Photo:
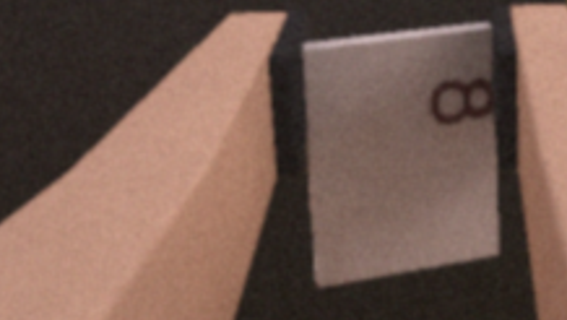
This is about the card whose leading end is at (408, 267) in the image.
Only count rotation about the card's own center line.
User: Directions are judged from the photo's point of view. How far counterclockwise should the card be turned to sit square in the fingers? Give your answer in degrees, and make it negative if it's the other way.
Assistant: -16
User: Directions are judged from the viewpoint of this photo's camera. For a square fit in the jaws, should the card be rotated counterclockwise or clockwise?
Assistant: Clockwise
